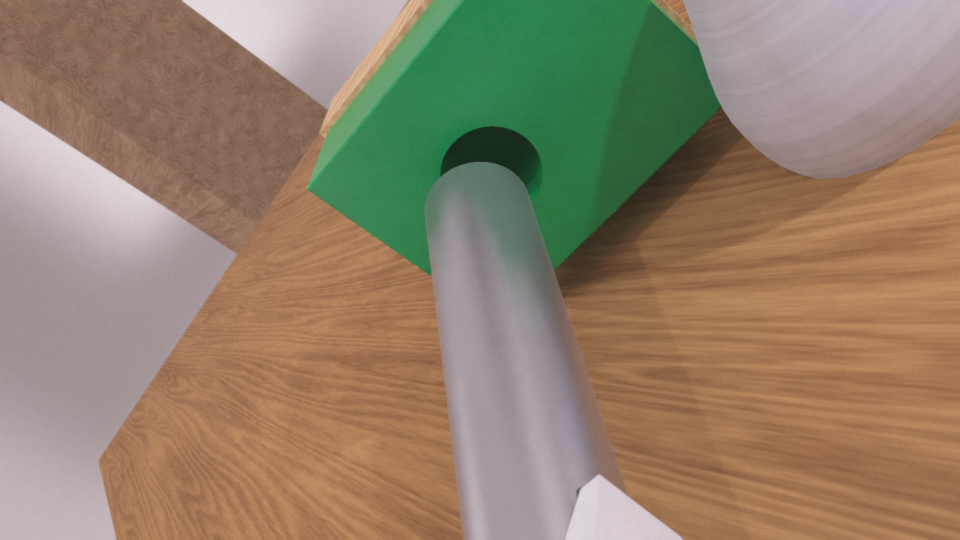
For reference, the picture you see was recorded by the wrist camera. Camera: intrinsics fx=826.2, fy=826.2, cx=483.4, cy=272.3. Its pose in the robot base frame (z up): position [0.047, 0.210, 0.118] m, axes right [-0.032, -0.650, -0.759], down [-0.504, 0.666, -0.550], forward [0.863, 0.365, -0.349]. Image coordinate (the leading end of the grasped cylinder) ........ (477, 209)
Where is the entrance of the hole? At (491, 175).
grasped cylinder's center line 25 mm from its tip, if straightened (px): (480, 254)
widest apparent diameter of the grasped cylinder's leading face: 106 px
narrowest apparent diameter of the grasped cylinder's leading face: 91 px
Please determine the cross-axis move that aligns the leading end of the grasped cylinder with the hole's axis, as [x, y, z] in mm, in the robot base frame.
[0.0, -6.0, -0.6]
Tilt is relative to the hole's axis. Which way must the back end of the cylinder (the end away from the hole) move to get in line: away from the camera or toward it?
Toward it
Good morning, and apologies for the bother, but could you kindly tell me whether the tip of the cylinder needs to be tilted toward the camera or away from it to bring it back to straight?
Away
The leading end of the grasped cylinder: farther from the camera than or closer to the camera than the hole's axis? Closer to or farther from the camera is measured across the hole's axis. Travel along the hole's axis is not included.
farther
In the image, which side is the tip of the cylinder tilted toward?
Left
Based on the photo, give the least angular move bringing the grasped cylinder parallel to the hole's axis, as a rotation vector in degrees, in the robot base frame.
[0, 7, 0]
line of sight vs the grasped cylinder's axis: 31.2°
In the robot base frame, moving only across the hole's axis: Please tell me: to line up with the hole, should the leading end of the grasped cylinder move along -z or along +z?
-z
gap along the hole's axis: 14 mm
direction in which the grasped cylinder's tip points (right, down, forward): [-0.12, -0.57, 0.81]
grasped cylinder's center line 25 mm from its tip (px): (488, 260)
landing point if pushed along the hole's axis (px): (476, 188)
